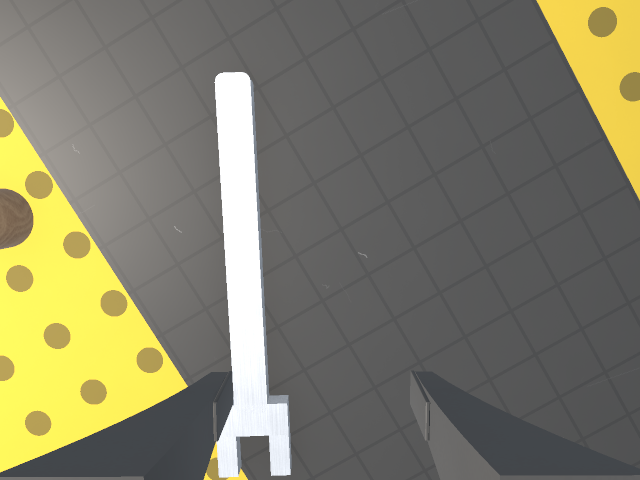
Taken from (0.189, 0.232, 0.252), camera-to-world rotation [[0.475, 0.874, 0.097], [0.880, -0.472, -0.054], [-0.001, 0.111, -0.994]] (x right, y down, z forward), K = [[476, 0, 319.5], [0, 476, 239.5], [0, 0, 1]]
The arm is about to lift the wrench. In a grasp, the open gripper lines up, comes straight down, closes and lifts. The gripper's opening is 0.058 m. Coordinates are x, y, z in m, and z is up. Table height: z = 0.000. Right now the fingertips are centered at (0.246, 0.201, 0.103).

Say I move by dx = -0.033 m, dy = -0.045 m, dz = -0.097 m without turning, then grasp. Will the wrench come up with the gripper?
Yes

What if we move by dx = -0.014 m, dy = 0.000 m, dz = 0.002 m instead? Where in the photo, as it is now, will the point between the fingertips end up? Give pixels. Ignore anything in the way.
(300, 351)

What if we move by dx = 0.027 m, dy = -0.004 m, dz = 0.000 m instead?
(348, 461)

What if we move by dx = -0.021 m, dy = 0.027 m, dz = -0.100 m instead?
(346, 250)

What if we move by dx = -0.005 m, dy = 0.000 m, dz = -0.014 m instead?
(314, 358)

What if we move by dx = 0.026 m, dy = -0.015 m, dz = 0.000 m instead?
(319, 471)

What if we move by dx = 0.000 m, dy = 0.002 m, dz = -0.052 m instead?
(325, 335)

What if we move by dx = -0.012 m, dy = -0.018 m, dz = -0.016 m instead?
(261, 362)
